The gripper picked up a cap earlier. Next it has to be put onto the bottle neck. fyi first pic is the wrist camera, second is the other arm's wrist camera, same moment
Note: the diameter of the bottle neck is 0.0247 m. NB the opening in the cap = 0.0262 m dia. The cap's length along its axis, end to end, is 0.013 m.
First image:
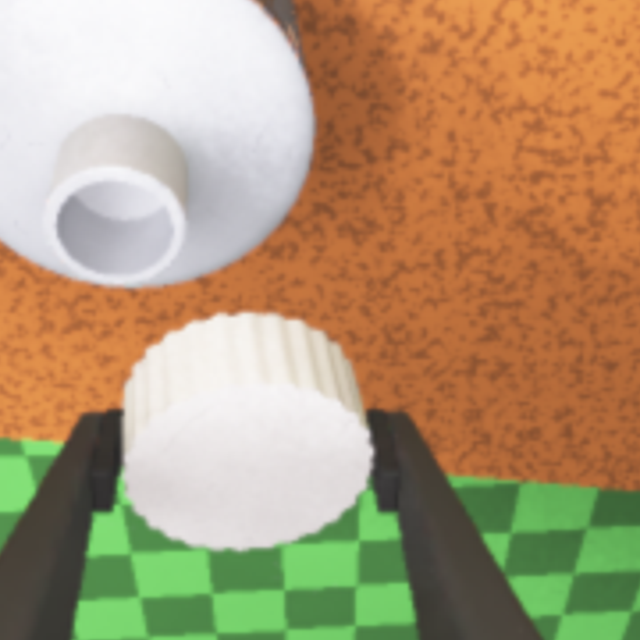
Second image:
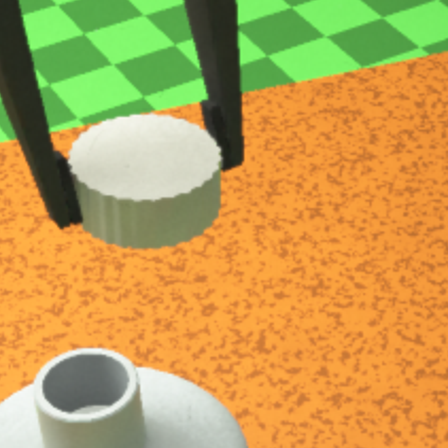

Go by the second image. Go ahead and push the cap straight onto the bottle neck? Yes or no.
No. Tilt the cap's back end 3 degrees to the left, pivoting on its leading end. Shift the cap 19.1 mm to the left and 7.4 mm nearer to the camera. Then slide it straight on.
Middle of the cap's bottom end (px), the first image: (240, 401)
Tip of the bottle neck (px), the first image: (115, 229)
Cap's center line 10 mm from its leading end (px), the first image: (247, 457)
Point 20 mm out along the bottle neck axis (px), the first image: (105, 303)
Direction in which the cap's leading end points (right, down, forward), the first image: [-0.09, -0.63, 0.77]
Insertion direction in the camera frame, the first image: [-0.03, -0.63, 0.78]
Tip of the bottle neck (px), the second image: (85, 383)
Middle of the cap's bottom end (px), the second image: (147, 204)
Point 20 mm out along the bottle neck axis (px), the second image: (74, 319)
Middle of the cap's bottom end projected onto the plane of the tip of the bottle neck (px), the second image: (163, 349)
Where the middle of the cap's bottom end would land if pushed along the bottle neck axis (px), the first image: (233, 221)

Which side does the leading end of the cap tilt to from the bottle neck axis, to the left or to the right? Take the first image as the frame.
Left

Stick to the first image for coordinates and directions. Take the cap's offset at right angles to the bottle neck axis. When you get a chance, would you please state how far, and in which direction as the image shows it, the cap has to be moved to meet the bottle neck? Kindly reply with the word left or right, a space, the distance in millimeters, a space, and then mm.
left 20.3 mm

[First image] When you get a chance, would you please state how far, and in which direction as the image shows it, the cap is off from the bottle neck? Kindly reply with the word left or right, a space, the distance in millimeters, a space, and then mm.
right 20.3 mm
